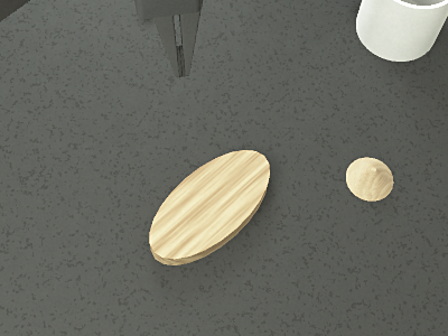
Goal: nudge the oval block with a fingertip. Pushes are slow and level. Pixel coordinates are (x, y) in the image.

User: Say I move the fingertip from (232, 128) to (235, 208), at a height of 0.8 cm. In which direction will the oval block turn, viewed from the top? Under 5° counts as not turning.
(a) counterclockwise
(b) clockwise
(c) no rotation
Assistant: b
